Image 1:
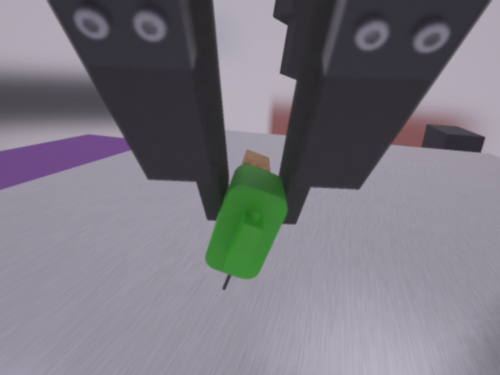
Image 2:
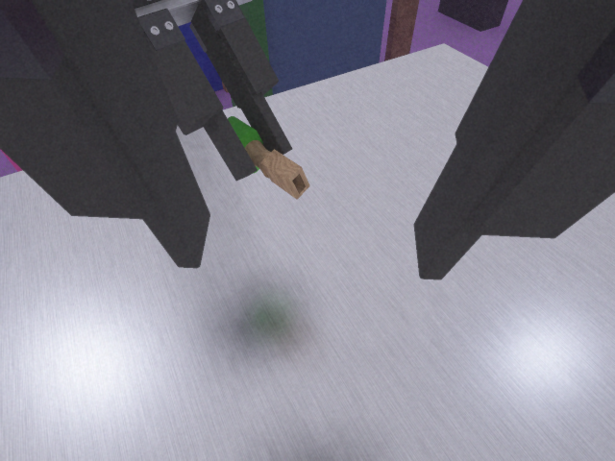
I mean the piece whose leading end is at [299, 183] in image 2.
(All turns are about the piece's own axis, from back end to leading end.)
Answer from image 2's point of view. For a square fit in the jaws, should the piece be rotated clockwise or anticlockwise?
Clockwise

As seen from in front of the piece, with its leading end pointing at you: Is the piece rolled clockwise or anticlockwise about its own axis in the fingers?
Anticlockwise
